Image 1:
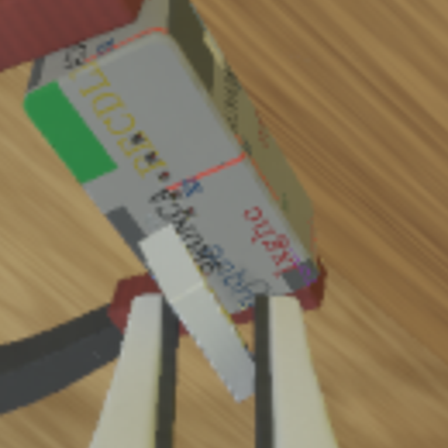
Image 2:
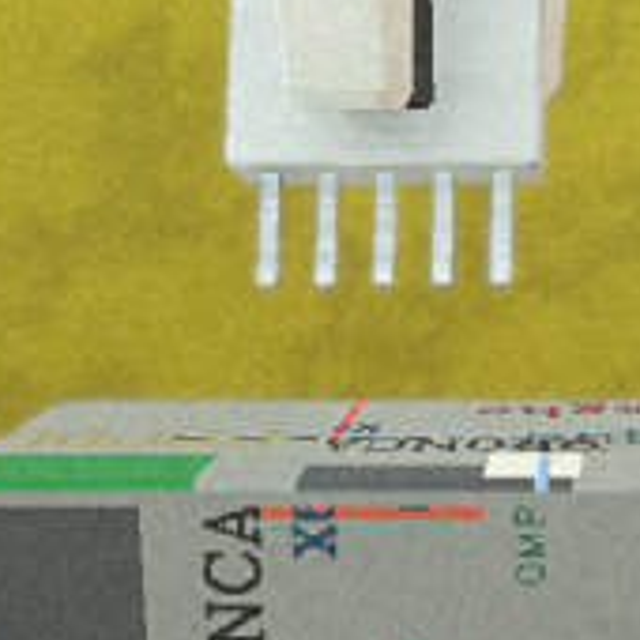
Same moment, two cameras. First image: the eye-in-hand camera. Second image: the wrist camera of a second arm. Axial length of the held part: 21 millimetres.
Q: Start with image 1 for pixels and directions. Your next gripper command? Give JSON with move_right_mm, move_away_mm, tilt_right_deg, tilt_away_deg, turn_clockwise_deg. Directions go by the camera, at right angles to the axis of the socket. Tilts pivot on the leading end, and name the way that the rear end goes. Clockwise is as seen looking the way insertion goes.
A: {"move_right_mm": -1.8, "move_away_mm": -5.2, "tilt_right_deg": -17, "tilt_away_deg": 11, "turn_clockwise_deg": -3}

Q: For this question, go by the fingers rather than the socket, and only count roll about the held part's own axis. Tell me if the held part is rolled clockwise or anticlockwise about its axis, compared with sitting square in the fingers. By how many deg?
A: anticlockwise, 27°
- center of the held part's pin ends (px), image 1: (173, 256)
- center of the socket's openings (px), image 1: (164, 178)
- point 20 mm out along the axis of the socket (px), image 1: (157, 280)
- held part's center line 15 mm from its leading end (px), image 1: (207, 319)
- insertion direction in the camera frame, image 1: [0.01, -0.69, 0.73]
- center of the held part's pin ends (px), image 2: (384, 284)
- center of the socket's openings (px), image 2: (305, 436)
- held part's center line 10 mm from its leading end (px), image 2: (388, 123)
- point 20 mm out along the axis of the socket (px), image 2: (291, 107)
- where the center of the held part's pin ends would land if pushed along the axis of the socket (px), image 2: (389, 441)
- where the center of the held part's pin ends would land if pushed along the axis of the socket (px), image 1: (175, 209)
